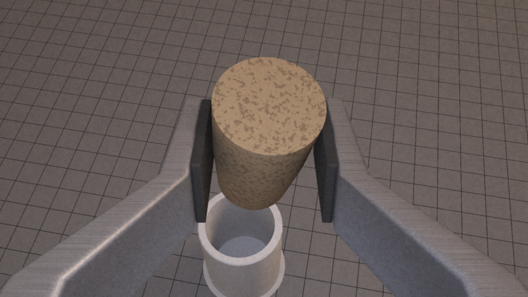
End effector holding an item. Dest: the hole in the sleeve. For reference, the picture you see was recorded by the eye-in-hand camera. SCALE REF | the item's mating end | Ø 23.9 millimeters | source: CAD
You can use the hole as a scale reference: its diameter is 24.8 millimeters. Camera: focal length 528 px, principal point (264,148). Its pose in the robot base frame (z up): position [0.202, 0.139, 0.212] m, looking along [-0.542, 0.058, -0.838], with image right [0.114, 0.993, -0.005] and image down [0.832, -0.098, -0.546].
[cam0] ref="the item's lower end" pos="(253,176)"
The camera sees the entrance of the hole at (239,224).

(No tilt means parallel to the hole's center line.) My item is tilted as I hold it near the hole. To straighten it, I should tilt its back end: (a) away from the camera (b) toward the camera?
a
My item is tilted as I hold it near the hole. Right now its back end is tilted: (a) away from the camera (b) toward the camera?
b
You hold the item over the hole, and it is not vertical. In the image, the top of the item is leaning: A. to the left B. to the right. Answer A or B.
B
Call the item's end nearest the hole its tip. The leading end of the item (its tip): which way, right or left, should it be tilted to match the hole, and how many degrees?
Right, 6°
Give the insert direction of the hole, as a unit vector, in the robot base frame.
[0.00, 0.00, -1.00]
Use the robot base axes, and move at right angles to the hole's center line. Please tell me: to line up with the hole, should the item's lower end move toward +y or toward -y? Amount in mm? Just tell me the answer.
5 mm -y
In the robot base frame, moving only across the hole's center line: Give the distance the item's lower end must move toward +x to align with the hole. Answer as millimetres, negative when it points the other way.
-5
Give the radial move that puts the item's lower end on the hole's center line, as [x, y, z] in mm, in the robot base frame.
[-5.4, -5.0, 0.0]
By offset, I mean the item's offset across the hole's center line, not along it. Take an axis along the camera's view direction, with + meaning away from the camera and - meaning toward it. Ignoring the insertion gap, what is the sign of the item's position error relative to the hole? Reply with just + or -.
-
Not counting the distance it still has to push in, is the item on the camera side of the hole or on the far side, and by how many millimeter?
On the camera side, 5 mm.
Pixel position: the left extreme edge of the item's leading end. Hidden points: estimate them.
(217,178)
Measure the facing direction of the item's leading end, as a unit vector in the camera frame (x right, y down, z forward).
[-0.11, 0.46, 0.88]
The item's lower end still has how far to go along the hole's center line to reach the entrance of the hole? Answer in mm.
42 mm
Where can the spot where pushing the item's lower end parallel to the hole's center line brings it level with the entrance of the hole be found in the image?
(255,237)
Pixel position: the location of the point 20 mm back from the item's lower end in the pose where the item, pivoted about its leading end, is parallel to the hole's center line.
(251,137)
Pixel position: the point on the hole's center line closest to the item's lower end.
(233,162)
